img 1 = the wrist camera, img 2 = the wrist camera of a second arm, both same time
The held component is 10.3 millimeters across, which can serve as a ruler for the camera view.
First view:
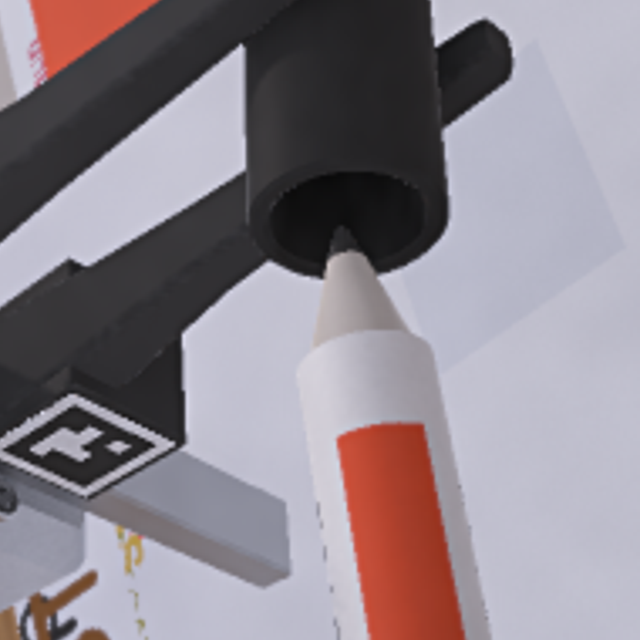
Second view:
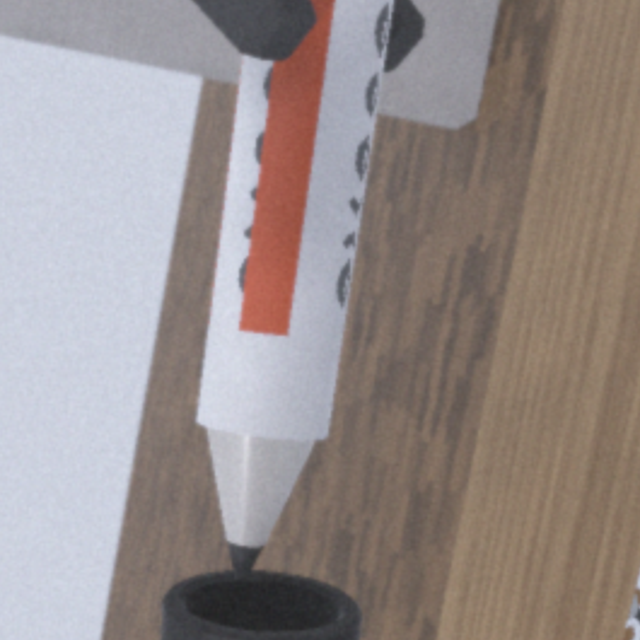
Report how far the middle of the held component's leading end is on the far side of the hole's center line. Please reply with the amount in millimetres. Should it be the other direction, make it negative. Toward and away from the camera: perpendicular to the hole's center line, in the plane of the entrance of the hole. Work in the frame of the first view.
-1.7
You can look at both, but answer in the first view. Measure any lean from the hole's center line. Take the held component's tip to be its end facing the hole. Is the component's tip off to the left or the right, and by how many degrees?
The left, 6°
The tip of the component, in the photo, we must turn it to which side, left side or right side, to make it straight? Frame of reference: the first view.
right
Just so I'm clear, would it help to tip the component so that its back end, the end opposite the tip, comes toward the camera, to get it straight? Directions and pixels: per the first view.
Yes
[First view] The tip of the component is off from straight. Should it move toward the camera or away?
away
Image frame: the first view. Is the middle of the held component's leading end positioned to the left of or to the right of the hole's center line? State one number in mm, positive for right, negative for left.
-0.6
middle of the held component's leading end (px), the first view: [340, 230]
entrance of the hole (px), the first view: [348, 224]
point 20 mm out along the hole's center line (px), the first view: [360, 442]
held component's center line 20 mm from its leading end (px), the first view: [380, 453]
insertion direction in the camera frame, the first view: [0.02, -0.87, 0.49]
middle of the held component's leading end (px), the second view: [240, 578]
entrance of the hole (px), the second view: [261, 600]
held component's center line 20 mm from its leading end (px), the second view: [274, 334]
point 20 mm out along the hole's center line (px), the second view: [275, 358]
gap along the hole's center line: 1.7 mm
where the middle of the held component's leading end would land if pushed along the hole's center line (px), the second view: [239, 598]
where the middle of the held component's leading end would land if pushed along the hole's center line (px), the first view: [339, 212]
